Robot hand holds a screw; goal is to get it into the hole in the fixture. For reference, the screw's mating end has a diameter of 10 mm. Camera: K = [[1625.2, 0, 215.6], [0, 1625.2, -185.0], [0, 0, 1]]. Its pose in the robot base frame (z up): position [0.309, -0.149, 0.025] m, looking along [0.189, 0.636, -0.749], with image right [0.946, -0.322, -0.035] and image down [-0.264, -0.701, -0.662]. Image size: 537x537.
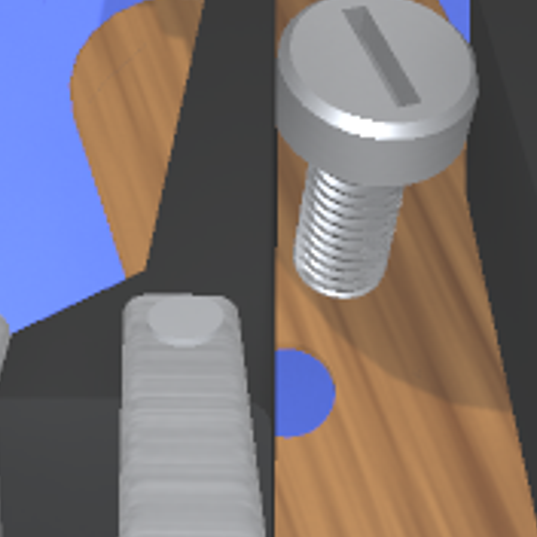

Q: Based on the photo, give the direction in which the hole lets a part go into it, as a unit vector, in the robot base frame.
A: [0.00, 0.00, -1.00]
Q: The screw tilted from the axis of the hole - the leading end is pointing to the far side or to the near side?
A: Near side
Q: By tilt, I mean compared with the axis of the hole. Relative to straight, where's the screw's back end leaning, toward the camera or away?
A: It's leaning away from the camera.
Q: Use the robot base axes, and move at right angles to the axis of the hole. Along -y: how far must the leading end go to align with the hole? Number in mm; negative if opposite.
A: 0.0
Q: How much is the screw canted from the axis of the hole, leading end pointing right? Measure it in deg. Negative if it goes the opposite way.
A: -6
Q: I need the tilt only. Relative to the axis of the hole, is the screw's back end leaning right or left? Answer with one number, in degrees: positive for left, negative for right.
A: -6
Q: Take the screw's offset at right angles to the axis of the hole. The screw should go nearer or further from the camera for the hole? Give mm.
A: Nearer, 2.2 mm.
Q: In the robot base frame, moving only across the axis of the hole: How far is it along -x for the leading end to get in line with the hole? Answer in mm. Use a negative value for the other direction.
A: 5.8
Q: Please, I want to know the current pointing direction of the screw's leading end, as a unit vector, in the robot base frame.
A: [-0.18, -0.16, -0.97]
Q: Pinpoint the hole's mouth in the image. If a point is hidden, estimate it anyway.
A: (287, 389)
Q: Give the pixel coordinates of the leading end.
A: (338, 261)
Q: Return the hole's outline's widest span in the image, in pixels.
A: 96
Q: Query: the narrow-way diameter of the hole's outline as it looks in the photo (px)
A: 94
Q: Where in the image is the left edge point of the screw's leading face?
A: (292, 256)
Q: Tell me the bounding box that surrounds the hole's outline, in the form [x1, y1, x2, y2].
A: [239, 342, 335, 437]
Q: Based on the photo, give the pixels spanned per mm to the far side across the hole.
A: 8.4
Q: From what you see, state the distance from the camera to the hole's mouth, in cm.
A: 20.1 cm
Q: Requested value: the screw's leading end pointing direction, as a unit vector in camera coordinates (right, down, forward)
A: [-0.09, 0.80, 0.59]
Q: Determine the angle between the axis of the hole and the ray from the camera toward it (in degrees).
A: 22
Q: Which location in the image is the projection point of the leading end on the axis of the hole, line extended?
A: (286, 279)
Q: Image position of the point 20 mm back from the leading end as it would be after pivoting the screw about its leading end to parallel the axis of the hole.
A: (343, 165)
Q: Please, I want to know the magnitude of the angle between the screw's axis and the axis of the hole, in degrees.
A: 14
